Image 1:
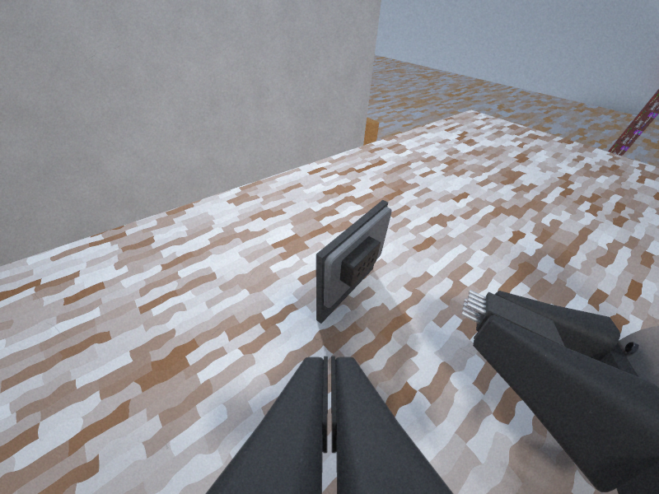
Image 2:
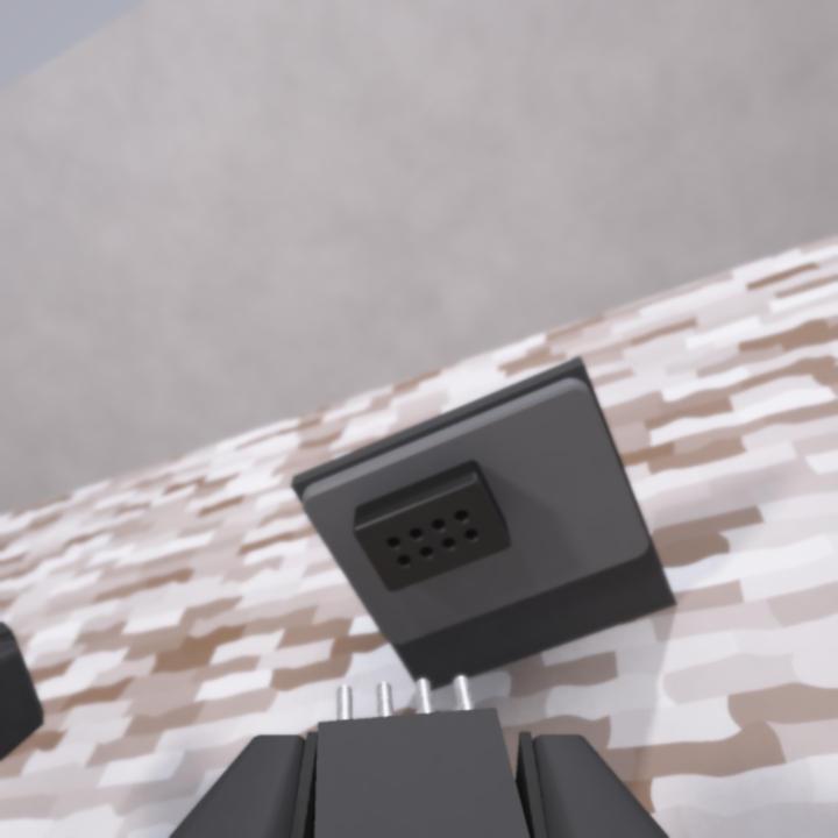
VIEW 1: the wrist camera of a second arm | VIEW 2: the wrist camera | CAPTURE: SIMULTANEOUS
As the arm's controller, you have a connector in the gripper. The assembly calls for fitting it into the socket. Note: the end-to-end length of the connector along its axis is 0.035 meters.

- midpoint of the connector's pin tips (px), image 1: (465, 301)
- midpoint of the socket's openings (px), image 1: (366, 264)
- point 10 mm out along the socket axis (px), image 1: (380, 273)
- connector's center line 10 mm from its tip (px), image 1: (488, 312)
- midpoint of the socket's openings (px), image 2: (432, 539)
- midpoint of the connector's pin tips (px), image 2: (403, 701)
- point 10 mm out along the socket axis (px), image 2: (434, 569)
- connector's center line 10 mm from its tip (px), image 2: (410, 763)
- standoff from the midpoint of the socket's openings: 54.4 mm
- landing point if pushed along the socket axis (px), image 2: (402, 484)
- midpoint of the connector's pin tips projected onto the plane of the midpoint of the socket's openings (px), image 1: (369, 247)
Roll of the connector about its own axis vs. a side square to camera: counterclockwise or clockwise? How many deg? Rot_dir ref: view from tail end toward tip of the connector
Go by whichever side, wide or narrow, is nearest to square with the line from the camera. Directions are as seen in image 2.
4° clockwise
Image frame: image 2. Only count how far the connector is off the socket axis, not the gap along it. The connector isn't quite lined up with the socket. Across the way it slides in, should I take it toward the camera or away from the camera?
away
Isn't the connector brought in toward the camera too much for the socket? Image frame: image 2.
Yes
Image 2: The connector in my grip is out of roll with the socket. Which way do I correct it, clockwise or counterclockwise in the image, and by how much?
Counterclockwise, by 25°.
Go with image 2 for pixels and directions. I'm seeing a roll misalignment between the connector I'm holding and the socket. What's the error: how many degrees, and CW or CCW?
25° CW
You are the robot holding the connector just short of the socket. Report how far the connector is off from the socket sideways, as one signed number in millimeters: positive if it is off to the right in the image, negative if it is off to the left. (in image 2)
-5.7 mm
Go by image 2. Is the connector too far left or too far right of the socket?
left
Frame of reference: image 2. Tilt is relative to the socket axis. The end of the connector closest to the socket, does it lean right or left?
It leans left.
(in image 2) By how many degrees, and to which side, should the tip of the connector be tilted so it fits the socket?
5° to the right
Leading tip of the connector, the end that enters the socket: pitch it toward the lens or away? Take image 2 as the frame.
Toward the lens
